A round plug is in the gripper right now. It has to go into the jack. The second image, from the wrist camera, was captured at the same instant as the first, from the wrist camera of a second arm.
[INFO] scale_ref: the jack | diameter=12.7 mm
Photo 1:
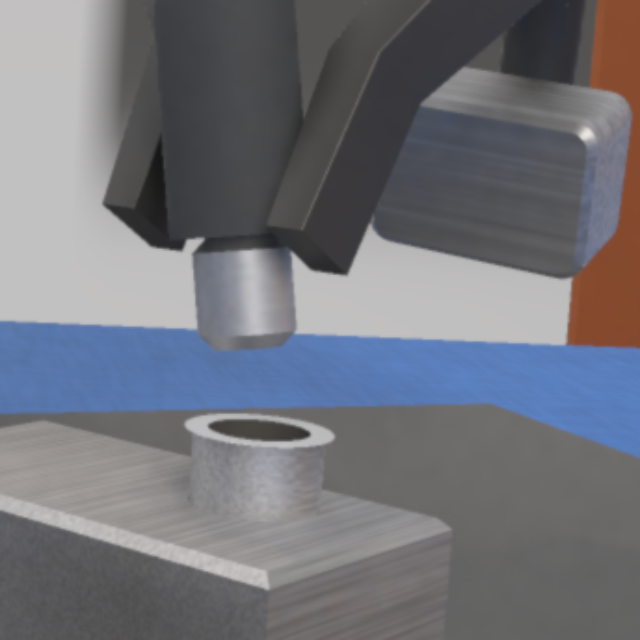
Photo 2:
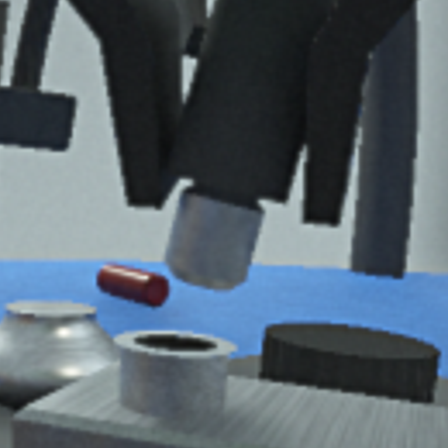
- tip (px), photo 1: (248, 347)
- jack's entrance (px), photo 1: (259, 430)
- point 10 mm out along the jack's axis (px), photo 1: (265, 350)
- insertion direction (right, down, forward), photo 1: [-0.06, 0.99, 0.11]
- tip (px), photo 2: (201, 282)
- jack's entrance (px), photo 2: (175, 342)
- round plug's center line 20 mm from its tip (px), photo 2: (238, 147)
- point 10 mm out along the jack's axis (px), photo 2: (180, 276)
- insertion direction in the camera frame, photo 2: [-0.10, 0.96, 0.27]
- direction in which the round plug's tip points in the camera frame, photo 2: [-0.27, 0.92, 0.29]
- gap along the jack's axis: 9.6 mm
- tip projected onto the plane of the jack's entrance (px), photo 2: (195, 348)
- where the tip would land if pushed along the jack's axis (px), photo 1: (243, 422)
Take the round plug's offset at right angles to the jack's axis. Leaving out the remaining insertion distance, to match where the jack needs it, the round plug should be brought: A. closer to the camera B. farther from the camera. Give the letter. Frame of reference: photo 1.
A
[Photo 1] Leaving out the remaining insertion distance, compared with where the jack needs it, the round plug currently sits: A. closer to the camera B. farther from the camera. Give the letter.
B
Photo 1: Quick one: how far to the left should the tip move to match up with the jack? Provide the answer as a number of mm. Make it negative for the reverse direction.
-2.0
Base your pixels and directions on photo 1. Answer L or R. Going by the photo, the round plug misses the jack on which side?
L
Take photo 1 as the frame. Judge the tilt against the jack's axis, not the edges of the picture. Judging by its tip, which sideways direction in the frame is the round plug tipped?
Right
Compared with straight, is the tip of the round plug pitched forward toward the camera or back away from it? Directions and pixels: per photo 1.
The tip is pitched forward toward the camera.
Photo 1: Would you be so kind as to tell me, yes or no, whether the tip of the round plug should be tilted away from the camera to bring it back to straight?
Yes
